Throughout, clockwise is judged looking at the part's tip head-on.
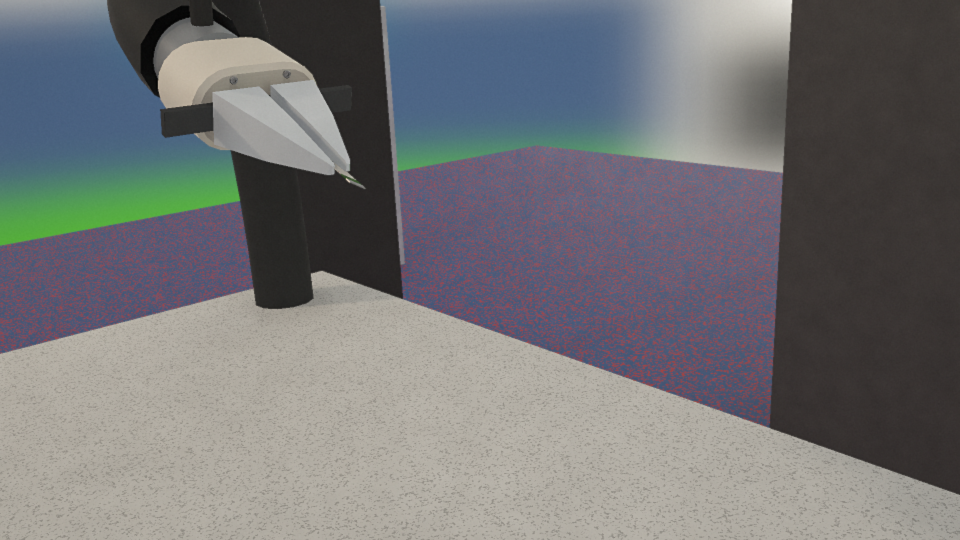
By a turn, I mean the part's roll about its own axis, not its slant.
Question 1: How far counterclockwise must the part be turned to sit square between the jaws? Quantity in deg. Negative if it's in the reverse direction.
30
